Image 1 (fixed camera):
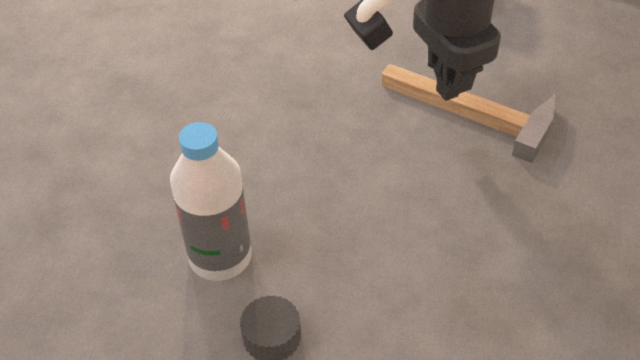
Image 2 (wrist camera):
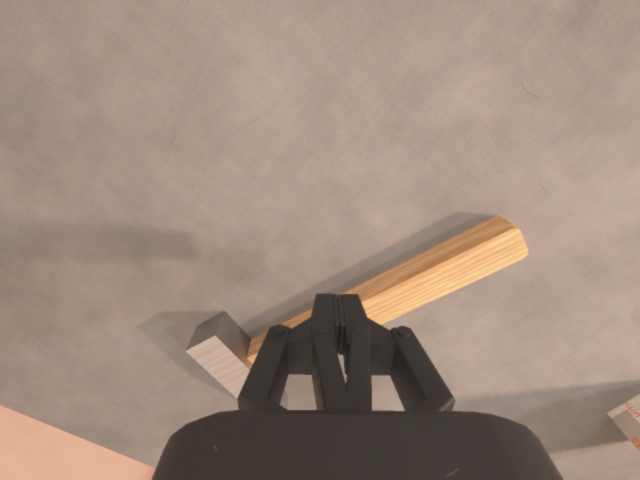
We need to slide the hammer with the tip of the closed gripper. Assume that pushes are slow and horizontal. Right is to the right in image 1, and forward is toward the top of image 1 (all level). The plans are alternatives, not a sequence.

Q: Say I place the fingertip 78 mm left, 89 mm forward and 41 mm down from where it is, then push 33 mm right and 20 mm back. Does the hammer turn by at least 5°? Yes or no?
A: No

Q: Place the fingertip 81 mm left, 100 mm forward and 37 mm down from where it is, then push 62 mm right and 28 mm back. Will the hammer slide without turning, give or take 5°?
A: Yes.

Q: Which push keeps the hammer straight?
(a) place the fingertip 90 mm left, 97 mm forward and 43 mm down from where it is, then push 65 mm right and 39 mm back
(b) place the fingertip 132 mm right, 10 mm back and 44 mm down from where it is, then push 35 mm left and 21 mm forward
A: (a)

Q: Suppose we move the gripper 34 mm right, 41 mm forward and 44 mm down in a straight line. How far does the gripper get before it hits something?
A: About 54 mm
